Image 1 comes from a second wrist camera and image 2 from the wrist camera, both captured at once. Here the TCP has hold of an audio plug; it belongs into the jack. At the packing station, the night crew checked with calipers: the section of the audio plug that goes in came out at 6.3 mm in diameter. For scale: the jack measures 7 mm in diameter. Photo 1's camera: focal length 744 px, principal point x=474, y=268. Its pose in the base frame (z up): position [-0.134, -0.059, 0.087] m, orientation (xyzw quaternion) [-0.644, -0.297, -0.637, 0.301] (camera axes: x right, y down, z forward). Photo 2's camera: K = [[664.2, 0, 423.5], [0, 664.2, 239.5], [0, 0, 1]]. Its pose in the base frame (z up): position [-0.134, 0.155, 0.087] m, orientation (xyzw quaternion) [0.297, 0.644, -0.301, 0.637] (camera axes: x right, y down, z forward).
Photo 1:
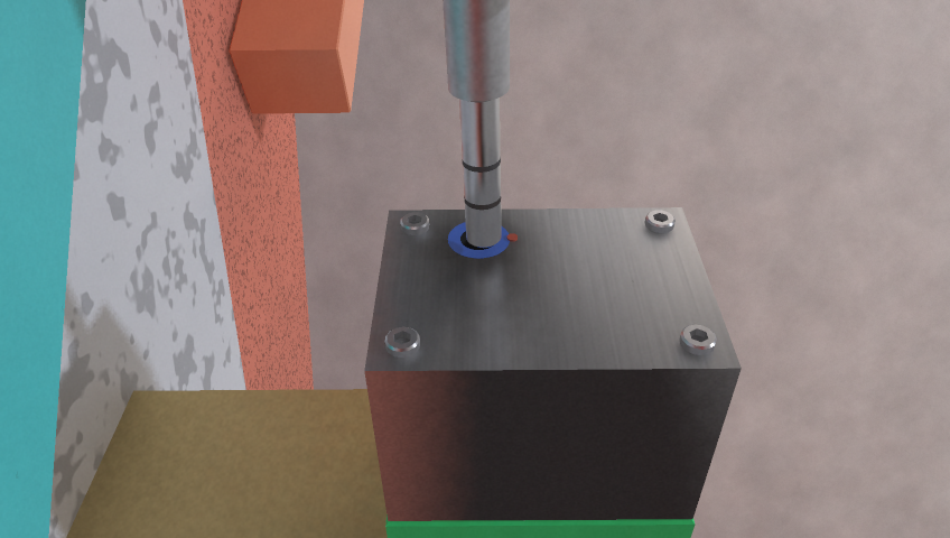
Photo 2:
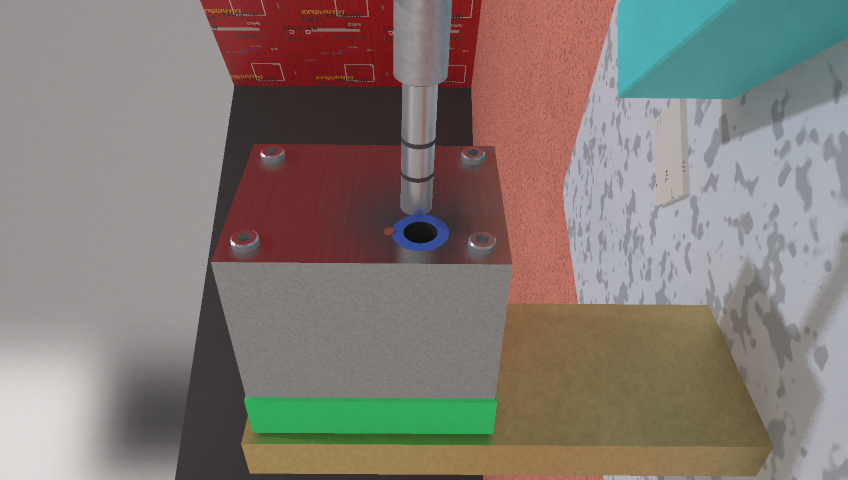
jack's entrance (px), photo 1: x=478, y=238
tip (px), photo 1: x=483, y=240
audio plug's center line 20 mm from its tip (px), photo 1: x=480, y=143
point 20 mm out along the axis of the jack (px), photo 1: x=477, y=145
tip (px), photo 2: x=416, y=210
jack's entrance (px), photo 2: x=420, y=232
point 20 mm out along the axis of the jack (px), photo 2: x=421, y=147
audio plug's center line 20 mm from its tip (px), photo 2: x=418, y=123
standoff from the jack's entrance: 2.7 mm
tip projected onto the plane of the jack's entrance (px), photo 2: x=416, y=220
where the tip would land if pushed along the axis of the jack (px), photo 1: x=483, y=251

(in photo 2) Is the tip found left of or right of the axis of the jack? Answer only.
left

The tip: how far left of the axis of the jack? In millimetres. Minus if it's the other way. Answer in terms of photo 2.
0.9

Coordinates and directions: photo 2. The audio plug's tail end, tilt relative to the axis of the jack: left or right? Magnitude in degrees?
1° right

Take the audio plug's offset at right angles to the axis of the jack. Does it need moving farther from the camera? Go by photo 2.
No.

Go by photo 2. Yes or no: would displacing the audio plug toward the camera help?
Yes

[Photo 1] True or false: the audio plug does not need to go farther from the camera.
False
